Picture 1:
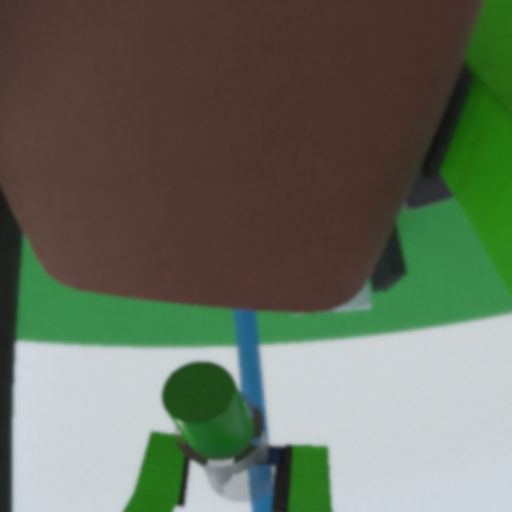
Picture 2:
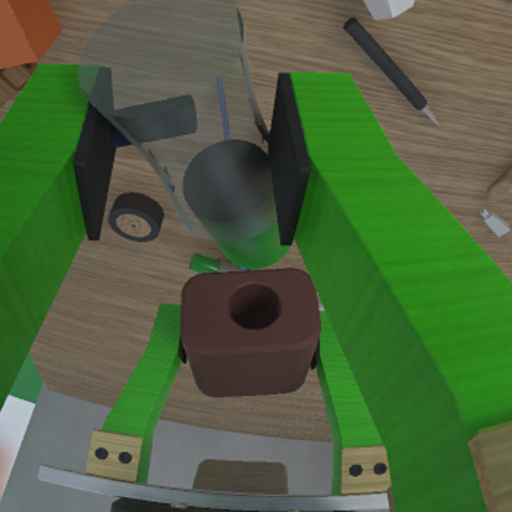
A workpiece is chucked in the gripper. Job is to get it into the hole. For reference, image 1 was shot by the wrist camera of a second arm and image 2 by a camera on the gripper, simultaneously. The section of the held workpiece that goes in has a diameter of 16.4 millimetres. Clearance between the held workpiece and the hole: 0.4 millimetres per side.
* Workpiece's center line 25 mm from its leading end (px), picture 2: (228, 181)
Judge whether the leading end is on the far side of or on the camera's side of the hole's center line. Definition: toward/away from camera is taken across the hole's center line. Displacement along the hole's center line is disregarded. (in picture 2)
Camera's side
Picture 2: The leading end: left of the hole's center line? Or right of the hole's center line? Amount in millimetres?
0.5 mm right
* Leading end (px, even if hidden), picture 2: (257, 234)
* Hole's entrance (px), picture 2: (254, 305)
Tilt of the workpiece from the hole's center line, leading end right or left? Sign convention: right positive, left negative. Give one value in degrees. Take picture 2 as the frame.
12
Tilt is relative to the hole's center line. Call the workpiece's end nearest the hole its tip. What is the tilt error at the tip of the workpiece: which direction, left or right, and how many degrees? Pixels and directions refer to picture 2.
Right, 12°
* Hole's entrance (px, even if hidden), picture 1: (195, 202)
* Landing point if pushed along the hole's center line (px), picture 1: (187, 282)
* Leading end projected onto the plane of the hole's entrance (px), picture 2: (255, 339)
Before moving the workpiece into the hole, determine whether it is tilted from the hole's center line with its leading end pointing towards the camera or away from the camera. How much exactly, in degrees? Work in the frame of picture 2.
10 degrees away
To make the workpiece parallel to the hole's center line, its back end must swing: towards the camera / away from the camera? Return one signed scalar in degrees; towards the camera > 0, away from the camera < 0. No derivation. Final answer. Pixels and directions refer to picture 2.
-10
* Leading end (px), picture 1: (197, 391)
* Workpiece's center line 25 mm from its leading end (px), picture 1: (220, 429)
